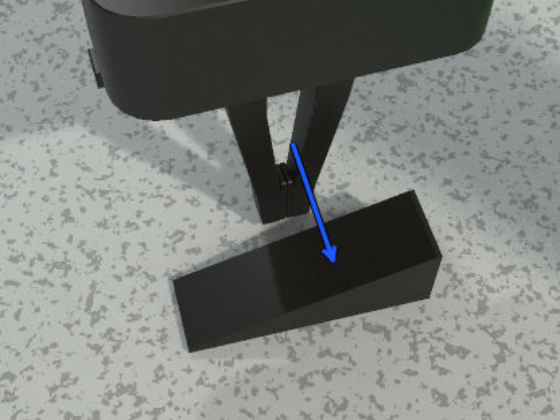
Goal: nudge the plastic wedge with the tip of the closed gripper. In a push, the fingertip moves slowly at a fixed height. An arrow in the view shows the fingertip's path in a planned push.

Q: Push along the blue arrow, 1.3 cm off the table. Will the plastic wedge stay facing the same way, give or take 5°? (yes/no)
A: yes
